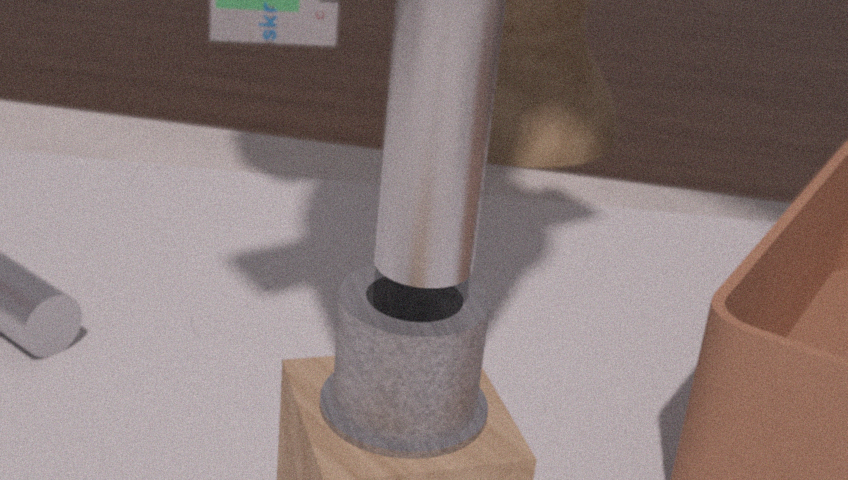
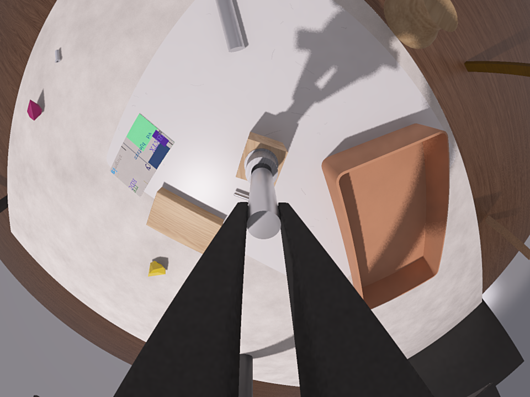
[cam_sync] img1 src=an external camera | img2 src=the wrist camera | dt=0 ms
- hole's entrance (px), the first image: x=414, y=297
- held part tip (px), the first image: x=423, y=263
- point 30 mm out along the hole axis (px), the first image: x=432, y=123
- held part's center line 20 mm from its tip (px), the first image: x=435, y=146
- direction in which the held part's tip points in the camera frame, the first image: [-0.09, 0.89, 0.45]
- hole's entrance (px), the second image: x=261, y=173
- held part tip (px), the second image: x=261, y=178
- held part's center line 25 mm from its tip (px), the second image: x=262, y=192
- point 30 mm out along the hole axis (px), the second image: x=262, y=188
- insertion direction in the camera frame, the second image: [-0.03, -0.42, 0.91]
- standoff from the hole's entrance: 7 mm
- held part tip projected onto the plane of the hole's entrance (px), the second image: x=261, y=174
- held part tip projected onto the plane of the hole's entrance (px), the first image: x=419, y=301
